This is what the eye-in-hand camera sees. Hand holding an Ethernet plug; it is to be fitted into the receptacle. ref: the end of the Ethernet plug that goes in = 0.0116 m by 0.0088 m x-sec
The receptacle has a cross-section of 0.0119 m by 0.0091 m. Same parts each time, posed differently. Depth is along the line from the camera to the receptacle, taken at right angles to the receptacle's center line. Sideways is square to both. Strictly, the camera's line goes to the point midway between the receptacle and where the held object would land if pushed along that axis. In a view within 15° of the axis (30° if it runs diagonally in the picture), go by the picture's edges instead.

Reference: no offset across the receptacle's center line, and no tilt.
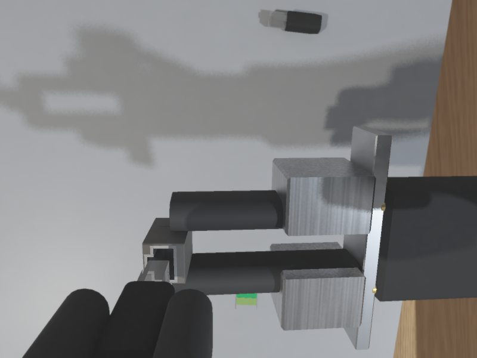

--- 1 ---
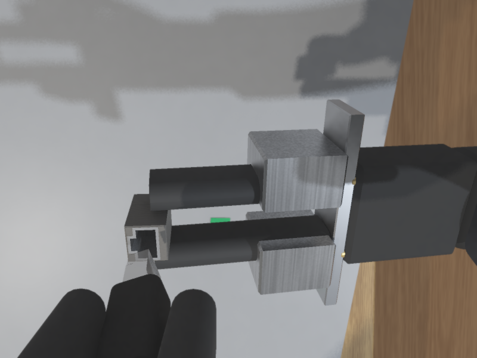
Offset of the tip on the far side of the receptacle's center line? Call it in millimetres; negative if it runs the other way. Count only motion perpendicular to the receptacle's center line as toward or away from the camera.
-2.2
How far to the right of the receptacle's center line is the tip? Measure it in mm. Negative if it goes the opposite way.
0.9
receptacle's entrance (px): (146, 244)
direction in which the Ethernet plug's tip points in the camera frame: [-0.14, -0.39, 0.91]

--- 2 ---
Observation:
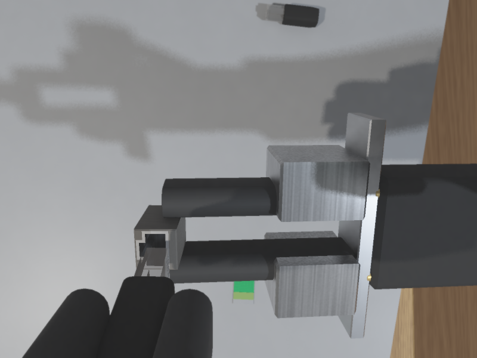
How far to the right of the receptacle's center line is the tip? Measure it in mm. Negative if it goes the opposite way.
2.4
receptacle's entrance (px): (155, 250)
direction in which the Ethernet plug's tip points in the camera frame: [-0.01, -0.43, 0.90]

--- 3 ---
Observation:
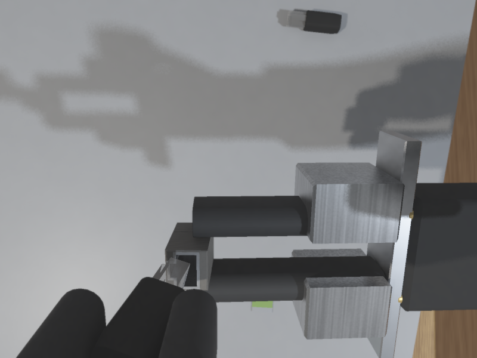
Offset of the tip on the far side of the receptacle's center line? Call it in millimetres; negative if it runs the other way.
-1.2
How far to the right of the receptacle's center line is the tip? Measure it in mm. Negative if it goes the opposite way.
-2.7
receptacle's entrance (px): (186, 270)
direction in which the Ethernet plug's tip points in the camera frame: [0.16, -0.28, 0.95]

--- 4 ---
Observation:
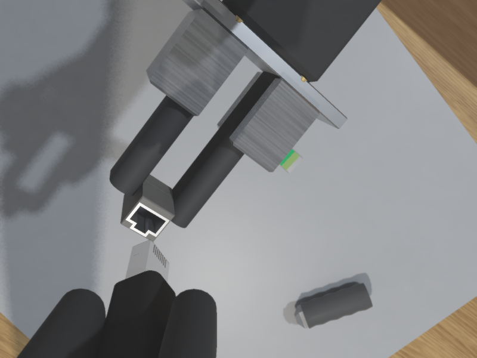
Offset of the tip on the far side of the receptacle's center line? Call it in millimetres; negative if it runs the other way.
-3.7
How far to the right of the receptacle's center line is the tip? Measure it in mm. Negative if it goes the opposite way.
1.2
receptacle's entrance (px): (147, 220)
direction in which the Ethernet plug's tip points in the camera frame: [-0.07, -0.53, 0.85]

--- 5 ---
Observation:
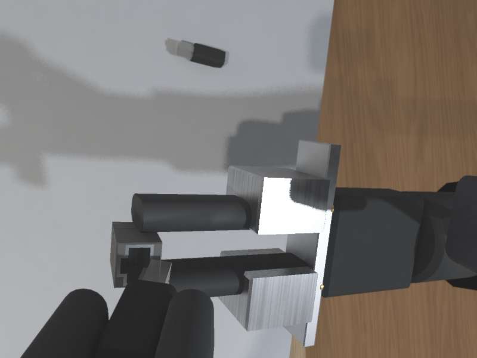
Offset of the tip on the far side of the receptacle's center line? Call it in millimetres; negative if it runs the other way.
5.5
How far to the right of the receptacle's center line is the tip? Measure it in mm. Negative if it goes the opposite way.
5.0
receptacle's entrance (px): (138, 265)
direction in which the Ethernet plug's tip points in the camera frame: [-0.01, -0.26, 0.97]

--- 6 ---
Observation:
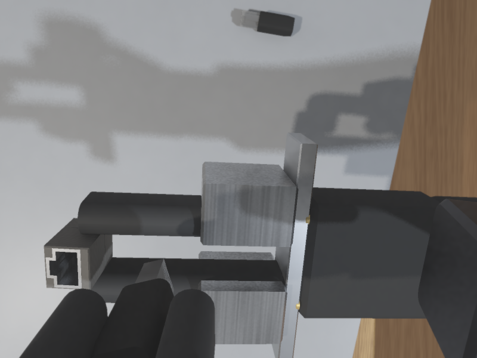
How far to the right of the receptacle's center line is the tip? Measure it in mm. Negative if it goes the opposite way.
26.8
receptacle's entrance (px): (67, 268)
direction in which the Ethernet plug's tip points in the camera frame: [-0.01, -0.26, 0.97]

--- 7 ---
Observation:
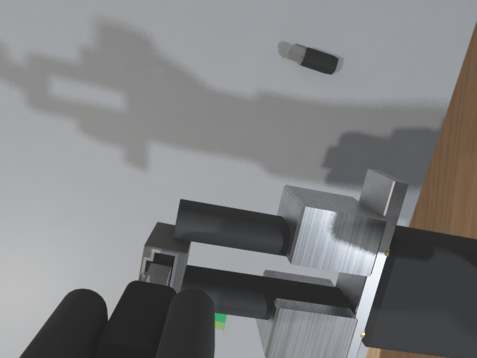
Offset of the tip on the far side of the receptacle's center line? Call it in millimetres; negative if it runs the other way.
1.9
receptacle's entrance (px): (161, 270)
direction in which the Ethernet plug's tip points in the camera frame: [-0.02, -0.21, 0.98]
